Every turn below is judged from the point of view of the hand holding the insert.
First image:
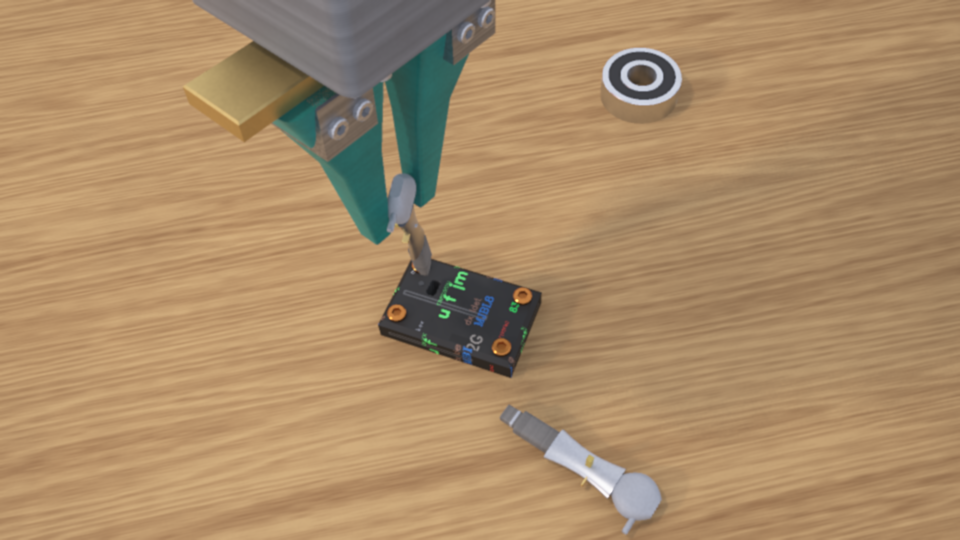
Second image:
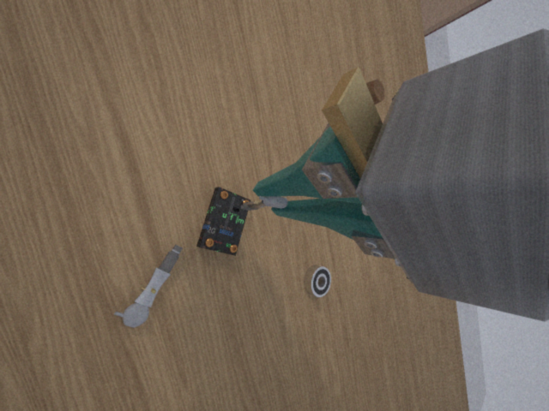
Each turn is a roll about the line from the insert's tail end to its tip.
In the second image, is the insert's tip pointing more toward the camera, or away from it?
away
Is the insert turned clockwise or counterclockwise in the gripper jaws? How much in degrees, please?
counterclockwise, 29°
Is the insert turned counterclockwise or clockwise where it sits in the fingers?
counterclockwise
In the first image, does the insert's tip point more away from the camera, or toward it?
away
